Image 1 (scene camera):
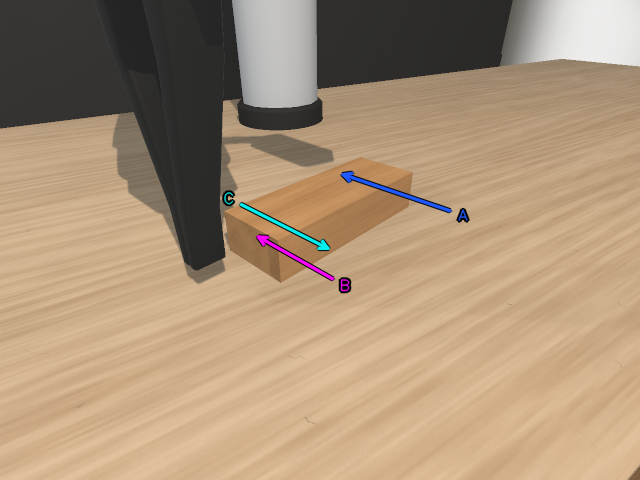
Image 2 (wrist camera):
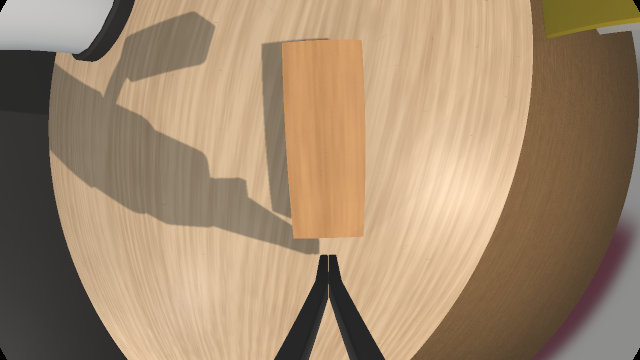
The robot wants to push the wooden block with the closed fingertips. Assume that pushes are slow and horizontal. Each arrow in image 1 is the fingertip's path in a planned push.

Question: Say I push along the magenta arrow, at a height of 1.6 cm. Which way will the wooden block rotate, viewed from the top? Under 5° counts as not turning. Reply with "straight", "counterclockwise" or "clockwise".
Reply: clockwise

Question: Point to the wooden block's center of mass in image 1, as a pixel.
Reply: (327, 208)
